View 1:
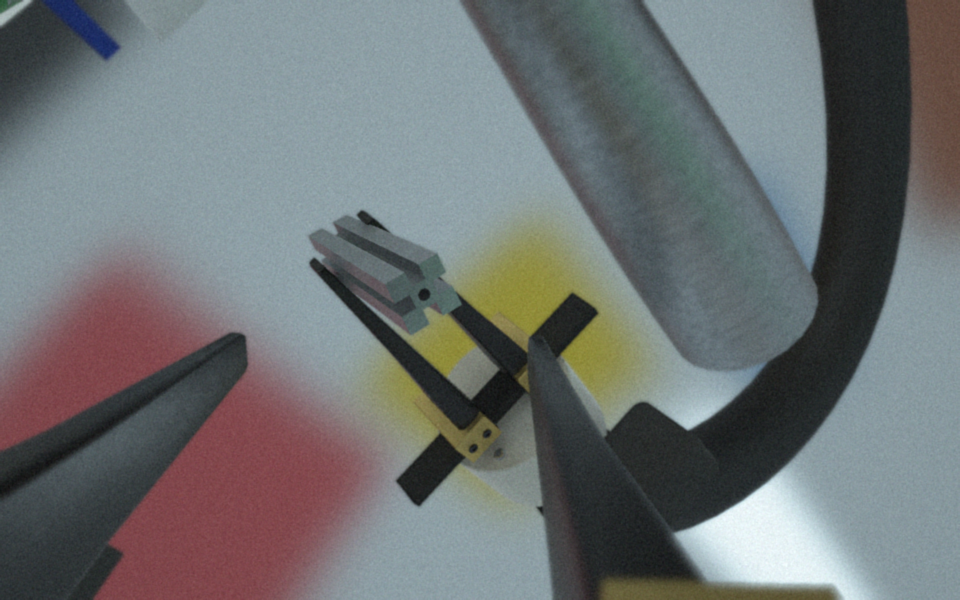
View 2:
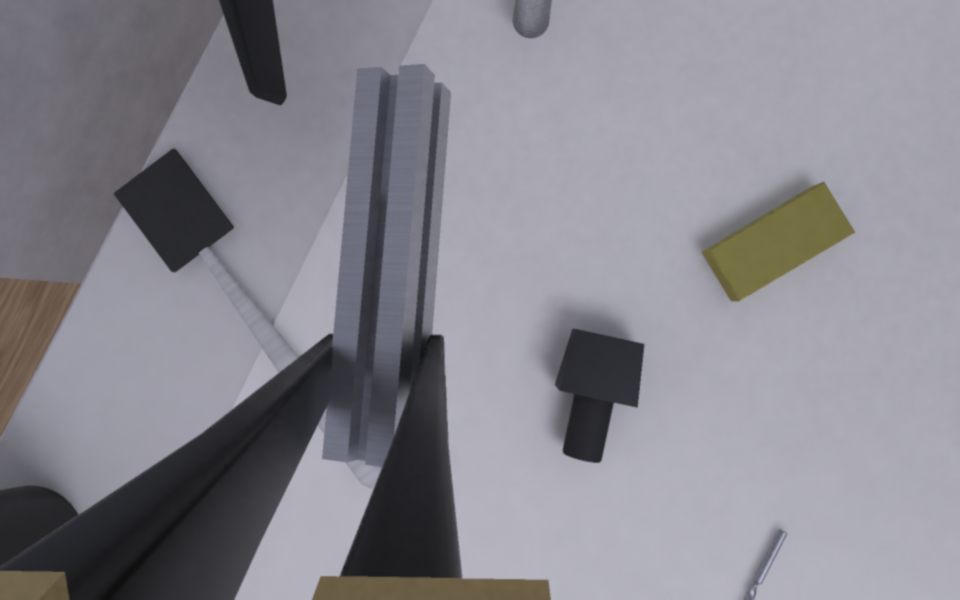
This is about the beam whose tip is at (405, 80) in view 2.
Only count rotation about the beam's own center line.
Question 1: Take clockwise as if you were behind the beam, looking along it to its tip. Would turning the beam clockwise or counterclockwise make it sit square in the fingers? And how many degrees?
Clockwise, 18°
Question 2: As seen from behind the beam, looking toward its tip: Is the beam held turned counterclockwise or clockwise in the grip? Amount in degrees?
Counterclockwise, 18°
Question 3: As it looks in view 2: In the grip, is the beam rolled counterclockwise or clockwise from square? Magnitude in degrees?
Counterclockwise, 18°
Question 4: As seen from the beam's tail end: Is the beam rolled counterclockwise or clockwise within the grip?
Counterclockwise
